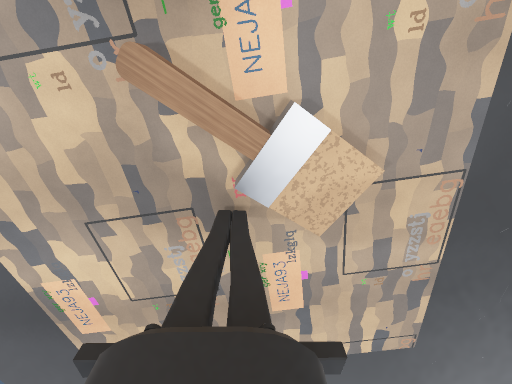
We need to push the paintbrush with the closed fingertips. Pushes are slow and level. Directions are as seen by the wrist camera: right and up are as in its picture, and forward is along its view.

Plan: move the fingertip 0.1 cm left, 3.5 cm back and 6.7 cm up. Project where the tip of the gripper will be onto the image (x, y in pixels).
[222, 100]

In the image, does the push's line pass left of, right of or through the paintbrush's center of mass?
Left of it

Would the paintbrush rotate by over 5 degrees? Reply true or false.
true
